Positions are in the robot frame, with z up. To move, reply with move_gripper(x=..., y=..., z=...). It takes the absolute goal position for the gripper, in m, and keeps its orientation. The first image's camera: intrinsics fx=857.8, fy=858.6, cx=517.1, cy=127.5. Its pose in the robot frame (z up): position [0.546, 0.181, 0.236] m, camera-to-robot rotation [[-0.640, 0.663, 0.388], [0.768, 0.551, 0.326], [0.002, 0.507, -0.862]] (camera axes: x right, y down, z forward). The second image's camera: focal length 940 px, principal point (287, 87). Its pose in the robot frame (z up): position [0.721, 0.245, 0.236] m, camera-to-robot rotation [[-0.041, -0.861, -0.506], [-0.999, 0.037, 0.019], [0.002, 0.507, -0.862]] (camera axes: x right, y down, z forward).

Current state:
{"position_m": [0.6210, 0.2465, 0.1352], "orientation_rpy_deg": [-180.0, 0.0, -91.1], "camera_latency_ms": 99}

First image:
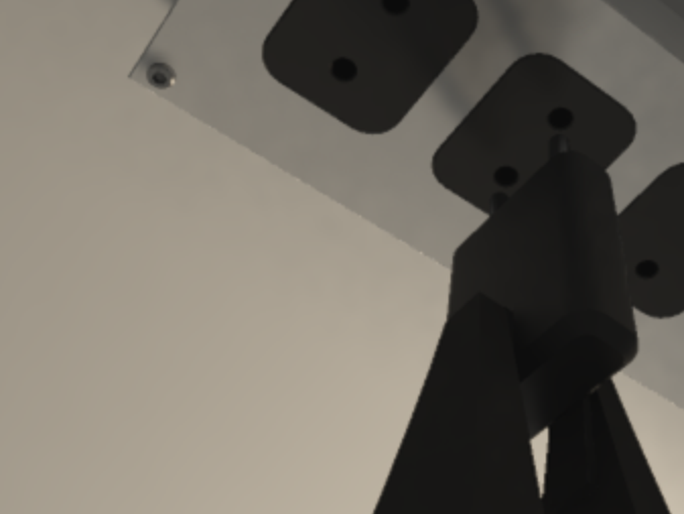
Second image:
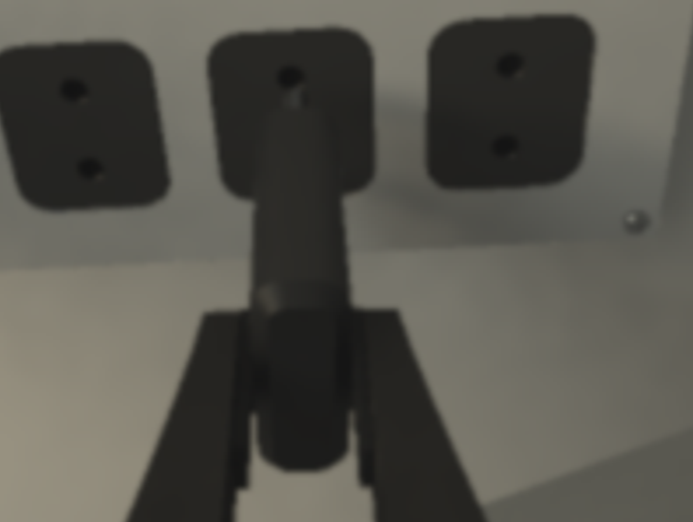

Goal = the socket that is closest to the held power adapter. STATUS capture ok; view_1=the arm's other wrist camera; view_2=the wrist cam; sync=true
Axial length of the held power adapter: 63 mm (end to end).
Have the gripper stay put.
move_gripper(x=0.6210, y=0.2465, z=0.1352)
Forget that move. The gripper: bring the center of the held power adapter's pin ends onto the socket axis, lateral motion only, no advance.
move_gripper(x=0.6201, y=0.2470, z=0.1352)
